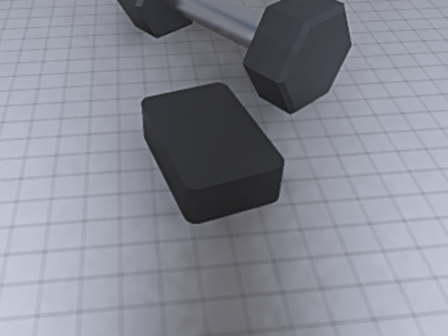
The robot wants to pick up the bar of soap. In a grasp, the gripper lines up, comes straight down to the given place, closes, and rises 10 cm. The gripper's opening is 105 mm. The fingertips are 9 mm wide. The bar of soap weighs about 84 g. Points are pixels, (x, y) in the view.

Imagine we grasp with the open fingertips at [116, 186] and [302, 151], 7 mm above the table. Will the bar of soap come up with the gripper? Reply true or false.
true
